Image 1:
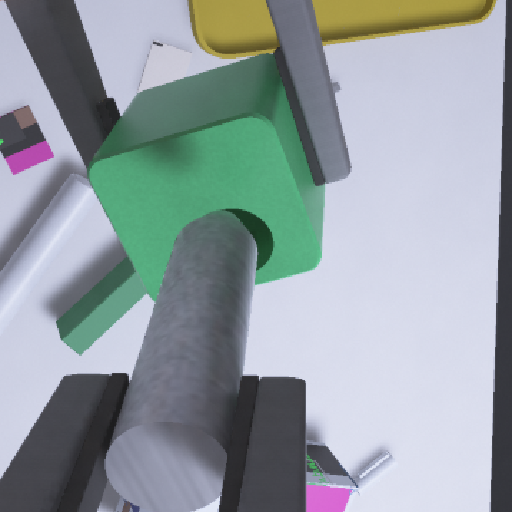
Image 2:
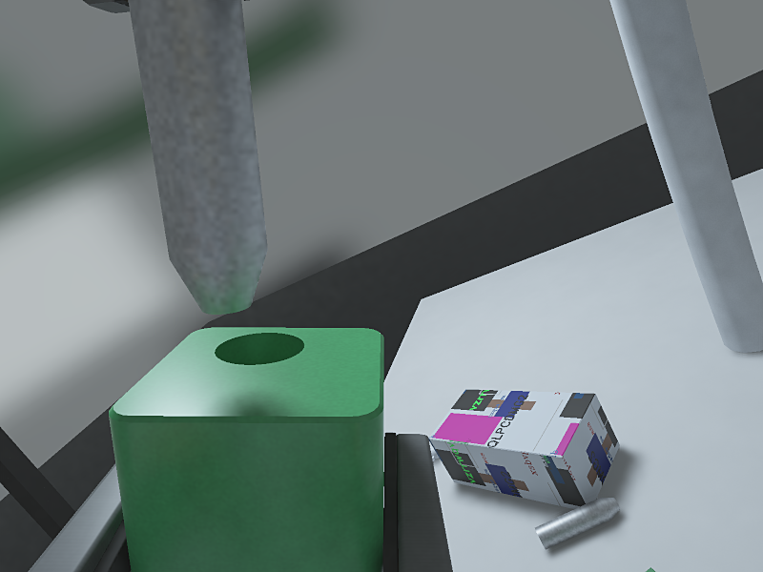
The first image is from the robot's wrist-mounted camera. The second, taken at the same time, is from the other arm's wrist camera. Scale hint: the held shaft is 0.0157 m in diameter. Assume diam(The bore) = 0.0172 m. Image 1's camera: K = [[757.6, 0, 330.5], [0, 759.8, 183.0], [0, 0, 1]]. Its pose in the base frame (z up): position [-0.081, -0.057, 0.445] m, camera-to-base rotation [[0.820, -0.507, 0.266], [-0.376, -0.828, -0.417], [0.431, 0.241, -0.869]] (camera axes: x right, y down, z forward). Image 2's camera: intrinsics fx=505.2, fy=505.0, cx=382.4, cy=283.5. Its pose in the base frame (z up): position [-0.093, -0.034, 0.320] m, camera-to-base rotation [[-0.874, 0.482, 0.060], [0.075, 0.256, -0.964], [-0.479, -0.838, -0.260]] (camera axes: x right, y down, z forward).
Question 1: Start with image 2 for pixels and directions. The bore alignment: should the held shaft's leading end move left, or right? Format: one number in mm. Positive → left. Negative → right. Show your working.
Tip at (226, 306), bore at (260, 347)
Gap along the axis ≈ 11.5 mm
Pushed straight in, it lands at (231, 368)
Its miss has a component of 30.2 px left
Scale that way ≈ 5.55 px/mm
Offset = 30.2 / 5.55 = 5.4 mm
=> -5.4

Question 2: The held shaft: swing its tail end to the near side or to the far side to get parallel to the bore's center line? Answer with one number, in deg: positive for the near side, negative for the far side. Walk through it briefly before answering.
Tip at (226, 306)
30 mm back along its center line: (202, 123)
If it were straight, that would be at (212, 123)
The difference has a component of 0.1 px to the near side
At about 0.47 px/mm, that's 0.1 / 0.47 = 0.2 mm
Its tail end leans asin(0.2 / 30) = 0° that way
=> 0

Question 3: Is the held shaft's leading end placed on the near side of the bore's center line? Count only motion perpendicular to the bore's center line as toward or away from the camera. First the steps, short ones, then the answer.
Image 2: tip at (226, 306), bore at (260, 347)
Image 1: tip at (221, 228), bore at (234, 242)
Let g be the gap along the axis, d the offset away from image 2's camera, and s the offset to the right in image 2
s ≈ -5.4 mm
In image 2 it looks 7.4 mm out along the axis: 0.93 g + 0.36 d + 0.01 s = 7.4
In image 1 it looks -3.2 mm across the axis (right is positive): 0.75 d - 0.66 s = -3.2
Solving: g = 11.5 mm, d = -9.0 mm
=> yes

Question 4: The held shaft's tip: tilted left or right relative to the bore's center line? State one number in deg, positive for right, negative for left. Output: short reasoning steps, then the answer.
Tip at (226, 306)
30 mm back along its center line: (202, 123)
If it were straight, that would be at (212, 123)
The difference has a component of 10.0 px left
At about 6.74 px/mm, that's 10.0 / 6.74 = 1.5 mm
Its tail end leans asin(1.5 / 30) = 3° that way, so its tip points right
=> 3

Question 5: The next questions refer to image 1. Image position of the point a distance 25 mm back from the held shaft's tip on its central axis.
(205, 300)

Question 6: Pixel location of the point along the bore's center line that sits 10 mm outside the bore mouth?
(228, 268)

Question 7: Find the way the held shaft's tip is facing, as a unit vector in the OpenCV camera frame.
[-0.02, -0.44, 0.90]

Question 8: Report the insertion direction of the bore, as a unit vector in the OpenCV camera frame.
[0.02, -0.46, 0.89]

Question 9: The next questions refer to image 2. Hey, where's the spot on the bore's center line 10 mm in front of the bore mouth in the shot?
(257, 298)

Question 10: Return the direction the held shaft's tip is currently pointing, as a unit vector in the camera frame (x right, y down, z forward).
[0.04, 0.96, 0.27]

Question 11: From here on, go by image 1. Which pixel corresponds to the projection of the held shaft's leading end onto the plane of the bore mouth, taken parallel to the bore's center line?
(229, 200)

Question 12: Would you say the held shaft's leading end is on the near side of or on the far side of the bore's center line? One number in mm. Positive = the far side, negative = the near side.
-10.0

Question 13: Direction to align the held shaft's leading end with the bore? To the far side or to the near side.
far side
